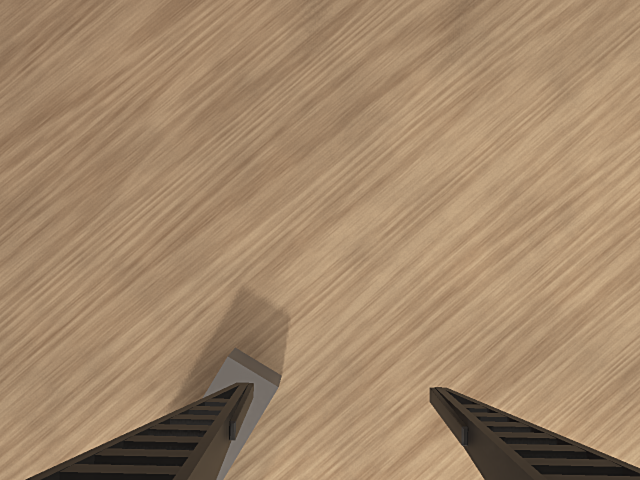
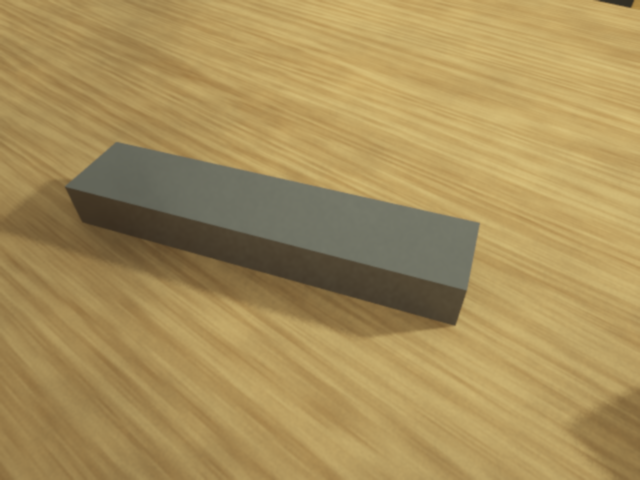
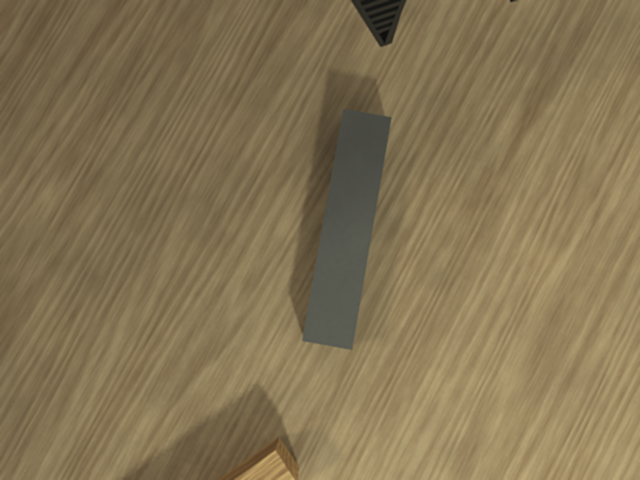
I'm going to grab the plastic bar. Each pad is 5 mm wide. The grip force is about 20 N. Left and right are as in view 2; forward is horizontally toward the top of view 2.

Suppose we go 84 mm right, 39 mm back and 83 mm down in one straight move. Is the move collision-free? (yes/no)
no
